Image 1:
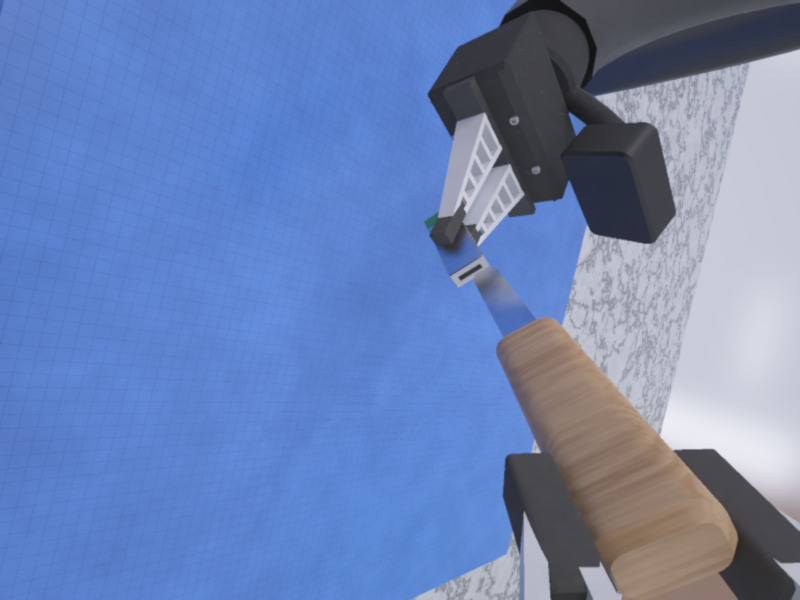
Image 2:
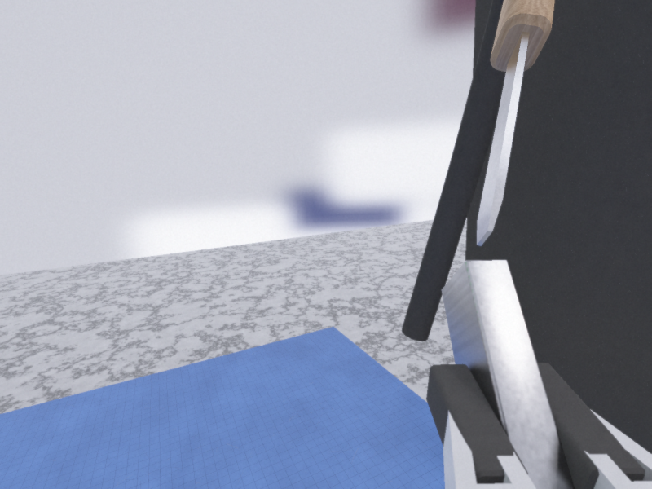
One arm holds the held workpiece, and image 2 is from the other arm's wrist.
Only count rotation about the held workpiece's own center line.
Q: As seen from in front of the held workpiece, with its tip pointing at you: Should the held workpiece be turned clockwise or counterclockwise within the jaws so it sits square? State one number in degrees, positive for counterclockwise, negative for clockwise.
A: 30
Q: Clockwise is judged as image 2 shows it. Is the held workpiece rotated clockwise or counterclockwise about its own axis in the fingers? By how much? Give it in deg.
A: Clockwise, 30°
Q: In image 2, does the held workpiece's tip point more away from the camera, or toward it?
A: Toward
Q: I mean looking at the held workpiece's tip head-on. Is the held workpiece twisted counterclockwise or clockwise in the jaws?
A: Clockwise
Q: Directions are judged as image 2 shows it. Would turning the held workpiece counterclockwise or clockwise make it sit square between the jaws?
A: Counterclockwise
